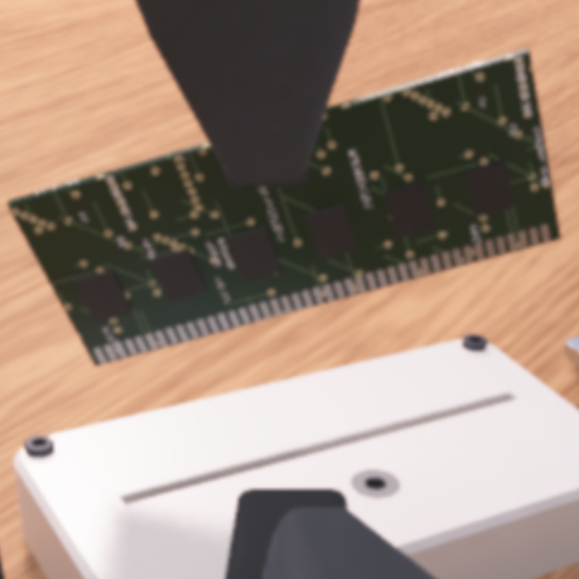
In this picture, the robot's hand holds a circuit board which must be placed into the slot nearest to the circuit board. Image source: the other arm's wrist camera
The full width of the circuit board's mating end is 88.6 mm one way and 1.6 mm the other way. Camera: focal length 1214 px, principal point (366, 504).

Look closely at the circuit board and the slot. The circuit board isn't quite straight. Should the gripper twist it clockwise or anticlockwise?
anticlockwise
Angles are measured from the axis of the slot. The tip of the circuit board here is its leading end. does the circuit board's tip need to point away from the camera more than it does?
no
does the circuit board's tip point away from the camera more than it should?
yes
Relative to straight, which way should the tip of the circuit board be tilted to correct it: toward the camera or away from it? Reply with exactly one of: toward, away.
toward
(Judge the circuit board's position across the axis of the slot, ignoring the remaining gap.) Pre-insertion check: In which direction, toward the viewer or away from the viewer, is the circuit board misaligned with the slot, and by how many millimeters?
Toward the viewer, 2.3 mm
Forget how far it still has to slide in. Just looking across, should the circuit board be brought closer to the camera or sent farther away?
farther away
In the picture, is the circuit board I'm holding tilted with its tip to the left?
No
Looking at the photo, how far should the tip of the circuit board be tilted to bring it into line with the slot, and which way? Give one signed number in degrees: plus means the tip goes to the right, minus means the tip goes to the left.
-18.3°
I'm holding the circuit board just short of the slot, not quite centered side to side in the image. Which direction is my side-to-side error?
Leftward.
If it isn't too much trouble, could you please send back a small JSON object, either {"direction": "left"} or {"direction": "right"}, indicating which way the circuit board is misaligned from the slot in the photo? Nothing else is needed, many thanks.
{"direction": "left"}
